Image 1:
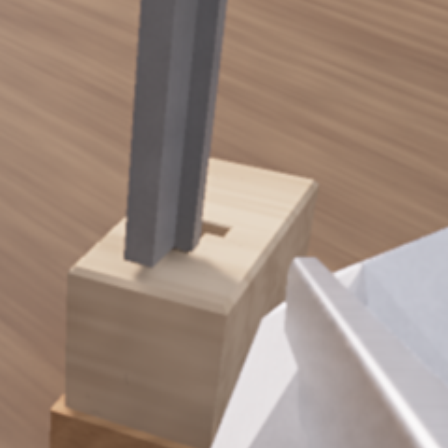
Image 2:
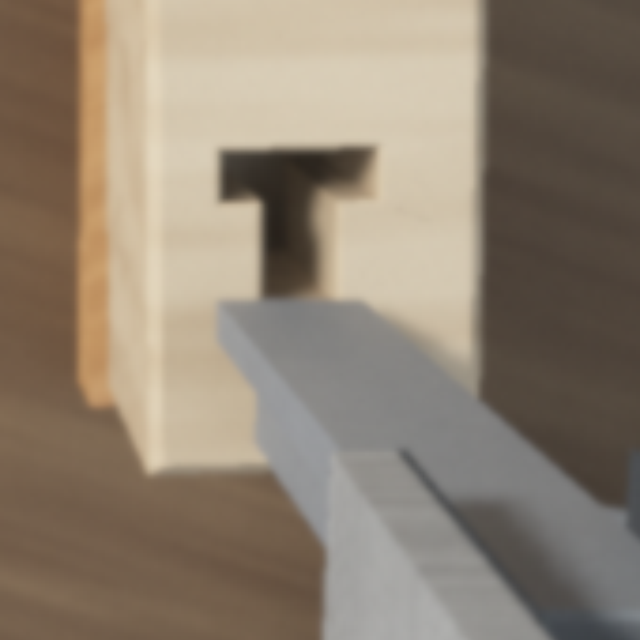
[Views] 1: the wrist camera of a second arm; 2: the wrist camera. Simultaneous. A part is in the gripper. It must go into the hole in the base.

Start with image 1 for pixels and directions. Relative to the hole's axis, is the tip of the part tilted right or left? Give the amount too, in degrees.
1° left

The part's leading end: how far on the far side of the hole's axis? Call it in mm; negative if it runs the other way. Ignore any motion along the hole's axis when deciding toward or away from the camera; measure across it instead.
-11

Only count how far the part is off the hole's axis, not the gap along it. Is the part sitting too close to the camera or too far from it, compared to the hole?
Too close

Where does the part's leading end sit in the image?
(152, 251)

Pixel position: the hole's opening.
(184, 233)

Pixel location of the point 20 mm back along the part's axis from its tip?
(162, 139)

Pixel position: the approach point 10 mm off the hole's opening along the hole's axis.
(189, 181)

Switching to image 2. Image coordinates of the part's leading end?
(287, 370)

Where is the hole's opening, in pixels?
(300, 228)

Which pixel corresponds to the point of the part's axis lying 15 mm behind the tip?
(326, 417)

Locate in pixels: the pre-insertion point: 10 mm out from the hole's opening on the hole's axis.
(326, 252)

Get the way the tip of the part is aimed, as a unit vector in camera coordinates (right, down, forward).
[-0.01, -0.13, 0.99]

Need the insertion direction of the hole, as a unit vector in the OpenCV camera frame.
[-0.01, -0.15, 0.99]

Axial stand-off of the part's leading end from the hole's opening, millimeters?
1 mm

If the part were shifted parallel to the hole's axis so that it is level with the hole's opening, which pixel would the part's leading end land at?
(283, 366)

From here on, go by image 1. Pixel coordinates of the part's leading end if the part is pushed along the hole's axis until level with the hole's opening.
(152, 258)

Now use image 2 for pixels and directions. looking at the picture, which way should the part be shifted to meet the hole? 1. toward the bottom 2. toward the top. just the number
2

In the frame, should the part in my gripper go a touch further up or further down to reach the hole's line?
up

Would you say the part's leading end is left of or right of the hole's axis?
Left
